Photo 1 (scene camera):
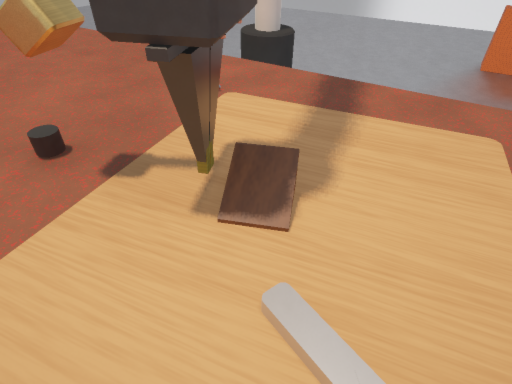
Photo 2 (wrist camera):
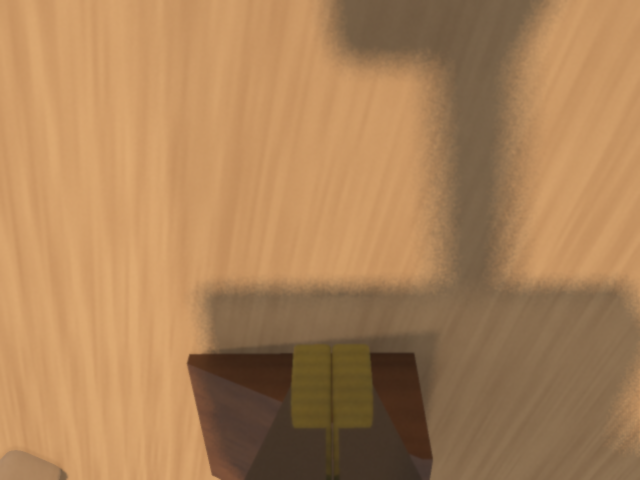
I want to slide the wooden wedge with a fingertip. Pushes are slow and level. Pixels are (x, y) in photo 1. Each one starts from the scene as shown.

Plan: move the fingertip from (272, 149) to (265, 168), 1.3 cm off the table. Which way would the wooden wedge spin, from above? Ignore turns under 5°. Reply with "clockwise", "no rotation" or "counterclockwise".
no rotation

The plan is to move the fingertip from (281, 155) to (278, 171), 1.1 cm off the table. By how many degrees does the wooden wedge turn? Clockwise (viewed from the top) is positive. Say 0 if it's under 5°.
10

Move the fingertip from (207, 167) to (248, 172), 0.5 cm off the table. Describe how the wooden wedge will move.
It slides, and turns clockwise by about 10° (seen from above).

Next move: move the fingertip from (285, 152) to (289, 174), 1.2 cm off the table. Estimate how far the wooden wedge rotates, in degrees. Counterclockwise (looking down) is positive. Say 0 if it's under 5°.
-27

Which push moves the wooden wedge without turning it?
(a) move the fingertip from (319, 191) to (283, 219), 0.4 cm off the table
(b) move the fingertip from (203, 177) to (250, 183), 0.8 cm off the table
(b)

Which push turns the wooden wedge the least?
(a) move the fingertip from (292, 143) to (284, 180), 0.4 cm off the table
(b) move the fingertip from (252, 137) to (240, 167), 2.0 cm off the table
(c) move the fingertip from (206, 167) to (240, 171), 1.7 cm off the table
(c)
